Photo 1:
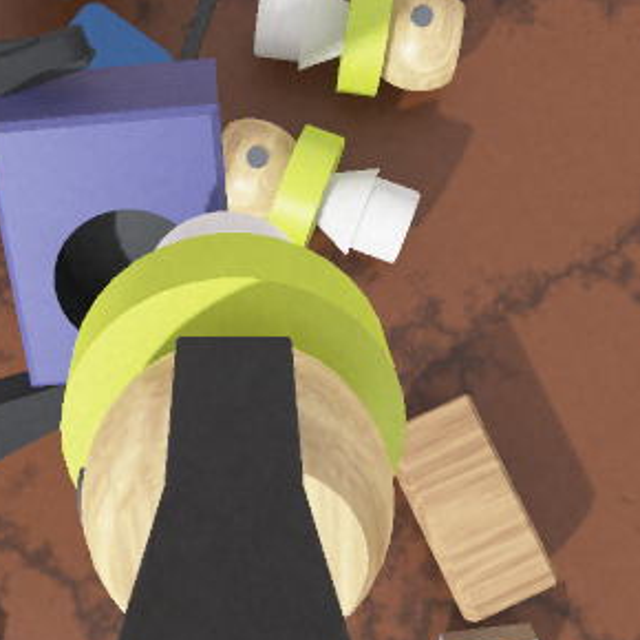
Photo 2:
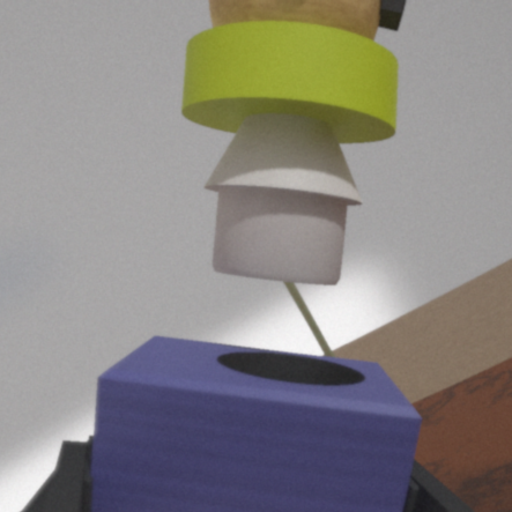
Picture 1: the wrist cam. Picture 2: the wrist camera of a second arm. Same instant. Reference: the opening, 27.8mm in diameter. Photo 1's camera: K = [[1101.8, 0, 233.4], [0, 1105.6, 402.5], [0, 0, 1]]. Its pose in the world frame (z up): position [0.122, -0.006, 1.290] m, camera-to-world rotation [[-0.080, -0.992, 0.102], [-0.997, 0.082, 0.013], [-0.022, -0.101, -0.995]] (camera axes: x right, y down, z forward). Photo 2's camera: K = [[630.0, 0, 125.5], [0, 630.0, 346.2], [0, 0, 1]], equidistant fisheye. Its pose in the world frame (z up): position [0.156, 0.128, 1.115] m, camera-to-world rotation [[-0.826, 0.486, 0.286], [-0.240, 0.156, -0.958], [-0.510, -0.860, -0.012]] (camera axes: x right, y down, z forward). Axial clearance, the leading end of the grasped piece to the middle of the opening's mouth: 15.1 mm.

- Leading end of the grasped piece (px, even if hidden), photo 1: [225, 285]
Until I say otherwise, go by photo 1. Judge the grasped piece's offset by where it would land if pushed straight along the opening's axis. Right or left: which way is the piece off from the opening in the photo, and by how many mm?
Right, 16.3 mm
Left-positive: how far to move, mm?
16.3 mm
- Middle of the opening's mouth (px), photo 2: [291, 367]
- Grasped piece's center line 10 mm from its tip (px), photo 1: [227, 311]
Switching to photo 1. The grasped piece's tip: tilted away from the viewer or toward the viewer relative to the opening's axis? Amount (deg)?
0 deg
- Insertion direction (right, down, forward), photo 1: [-0.03, -0.51, 0.86]
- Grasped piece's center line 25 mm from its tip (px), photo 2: [286, 157]
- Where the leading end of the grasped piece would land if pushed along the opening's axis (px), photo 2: [267, 349]
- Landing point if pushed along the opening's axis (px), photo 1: [223, 250]
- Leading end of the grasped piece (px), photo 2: [275, 277]
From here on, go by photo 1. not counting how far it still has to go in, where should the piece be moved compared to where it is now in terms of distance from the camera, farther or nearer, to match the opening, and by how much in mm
farther, 7.1 mm
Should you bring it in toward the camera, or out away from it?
Out away from it
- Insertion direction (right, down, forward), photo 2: [-0.08, 0.98, 0.18]
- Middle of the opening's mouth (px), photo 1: [131, 282]
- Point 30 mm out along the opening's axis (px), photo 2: [309, 202]
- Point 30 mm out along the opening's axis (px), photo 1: [121, 362]
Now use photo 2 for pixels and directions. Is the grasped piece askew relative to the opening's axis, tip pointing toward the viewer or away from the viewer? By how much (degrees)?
0 deg
